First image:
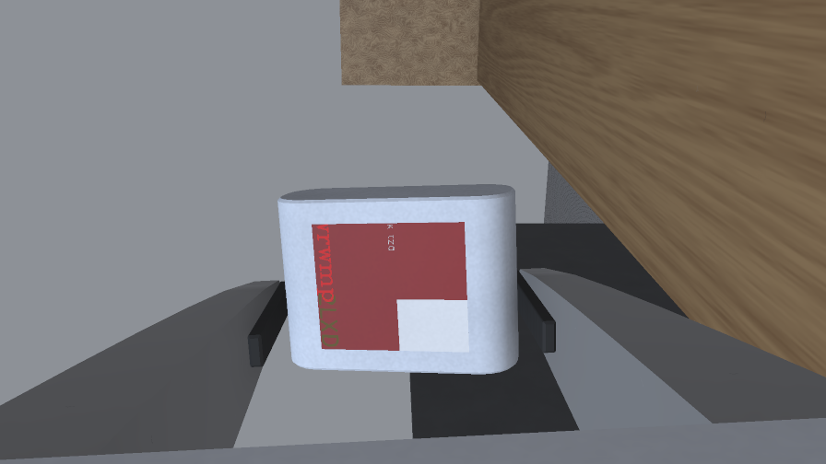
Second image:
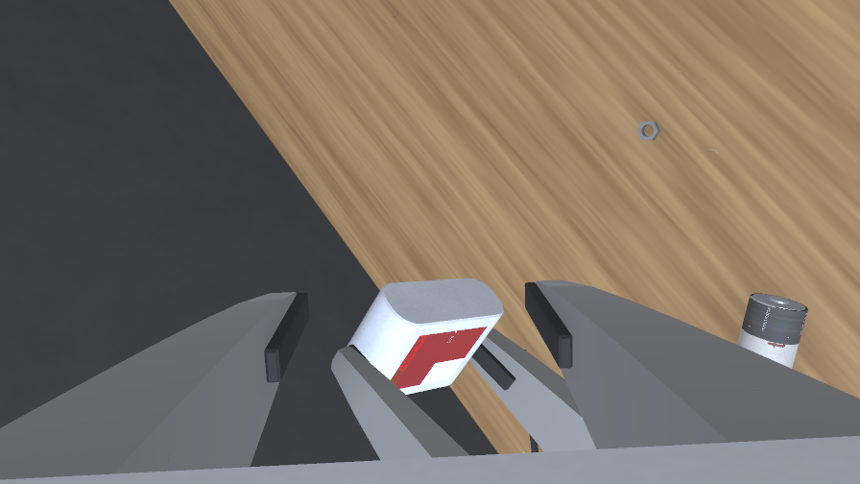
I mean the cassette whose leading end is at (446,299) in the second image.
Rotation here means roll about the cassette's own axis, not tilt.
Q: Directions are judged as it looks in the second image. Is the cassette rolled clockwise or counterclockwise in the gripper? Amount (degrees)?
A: clockwise, 12 deg
